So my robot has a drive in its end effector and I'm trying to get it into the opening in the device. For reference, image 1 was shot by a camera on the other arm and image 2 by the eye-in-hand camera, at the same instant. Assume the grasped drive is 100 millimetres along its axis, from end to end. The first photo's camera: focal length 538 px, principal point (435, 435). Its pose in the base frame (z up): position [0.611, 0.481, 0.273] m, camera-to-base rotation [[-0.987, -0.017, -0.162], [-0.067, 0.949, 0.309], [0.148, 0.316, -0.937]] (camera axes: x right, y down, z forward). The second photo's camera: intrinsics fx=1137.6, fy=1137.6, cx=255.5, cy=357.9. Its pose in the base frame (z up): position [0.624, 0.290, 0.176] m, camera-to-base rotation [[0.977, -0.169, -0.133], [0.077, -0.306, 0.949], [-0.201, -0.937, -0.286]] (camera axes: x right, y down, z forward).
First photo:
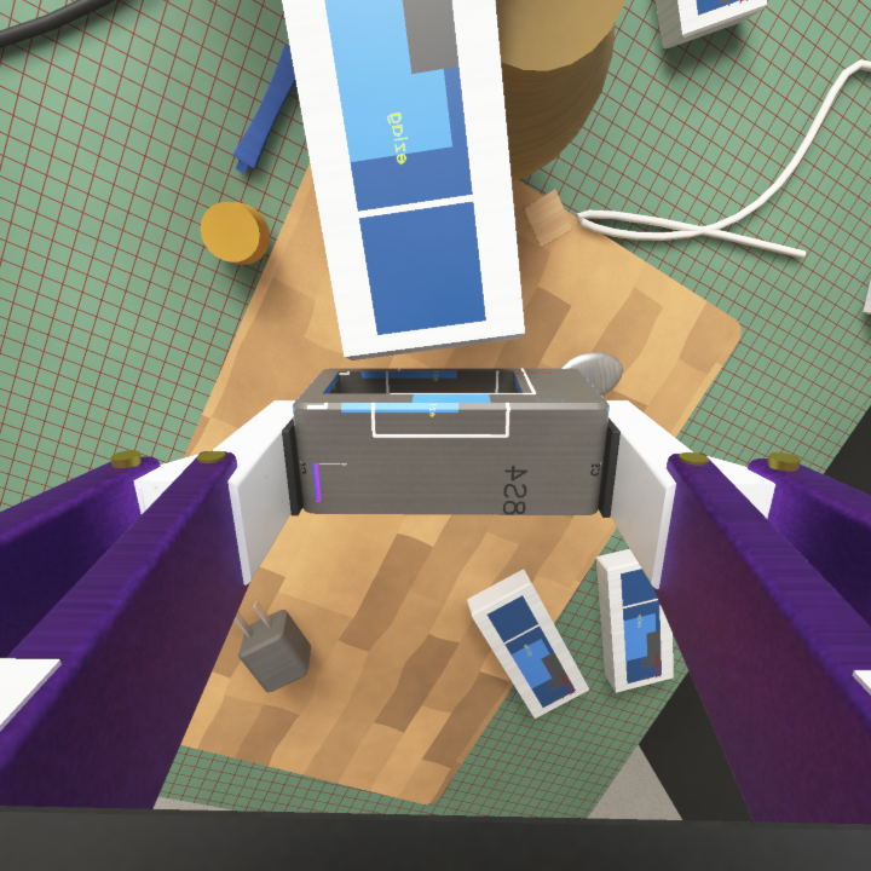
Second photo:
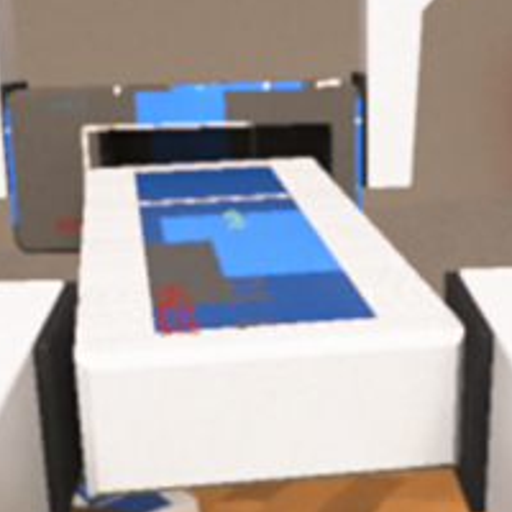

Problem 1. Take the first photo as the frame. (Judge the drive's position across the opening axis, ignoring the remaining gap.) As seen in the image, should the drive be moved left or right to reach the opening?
Left
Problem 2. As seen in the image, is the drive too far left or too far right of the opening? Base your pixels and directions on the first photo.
Too far right
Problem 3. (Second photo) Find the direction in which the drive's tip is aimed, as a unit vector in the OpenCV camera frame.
[-0.13, -0.35, 0.93]
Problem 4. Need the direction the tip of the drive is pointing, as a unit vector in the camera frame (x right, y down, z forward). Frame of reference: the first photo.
[0.13, 0.96, 0.25]
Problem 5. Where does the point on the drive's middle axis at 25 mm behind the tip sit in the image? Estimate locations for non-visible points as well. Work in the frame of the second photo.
(214, 240)
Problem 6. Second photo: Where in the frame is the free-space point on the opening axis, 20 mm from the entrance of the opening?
(212, 189)
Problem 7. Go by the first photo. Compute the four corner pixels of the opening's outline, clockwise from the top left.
(339, 371), (513, 370), (523, 393), (322, 393)
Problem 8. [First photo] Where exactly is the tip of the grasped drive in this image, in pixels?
(435, 346)
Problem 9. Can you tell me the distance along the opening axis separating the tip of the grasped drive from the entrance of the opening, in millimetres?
7.4
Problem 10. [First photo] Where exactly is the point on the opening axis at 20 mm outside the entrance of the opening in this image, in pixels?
(422, 295)
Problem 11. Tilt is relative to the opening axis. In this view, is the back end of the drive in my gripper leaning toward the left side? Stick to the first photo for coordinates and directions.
Yes
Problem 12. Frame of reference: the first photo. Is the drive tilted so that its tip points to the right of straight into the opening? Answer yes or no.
yes
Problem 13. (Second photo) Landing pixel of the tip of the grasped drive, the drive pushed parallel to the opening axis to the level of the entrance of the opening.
(203, 202)
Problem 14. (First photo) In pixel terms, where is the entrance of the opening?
(424, 381)
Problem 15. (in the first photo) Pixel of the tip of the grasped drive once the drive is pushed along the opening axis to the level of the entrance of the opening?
(435, 376)
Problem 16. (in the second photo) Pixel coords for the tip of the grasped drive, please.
(201, 206)
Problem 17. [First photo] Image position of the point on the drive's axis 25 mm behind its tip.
(421, 238)
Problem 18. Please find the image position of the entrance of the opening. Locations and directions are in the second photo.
(216, 178)
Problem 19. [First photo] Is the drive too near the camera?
No
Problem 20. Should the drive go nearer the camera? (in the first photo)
Yes
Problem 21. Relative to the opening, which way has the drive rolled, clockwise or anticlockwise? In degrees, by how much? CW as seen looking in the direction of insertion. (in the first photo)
0.4° anticlockwise
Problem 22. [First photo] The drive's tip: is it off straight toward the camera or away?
Toward, by 6.8°.
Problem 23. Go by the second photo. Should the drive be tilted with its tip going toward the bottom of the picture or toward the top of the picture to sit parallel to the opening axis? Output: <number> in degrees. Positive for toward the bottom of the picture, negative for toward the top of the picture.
+6.2
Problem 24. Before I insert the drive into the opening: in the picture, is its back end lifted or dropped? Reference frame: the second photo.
Dropped
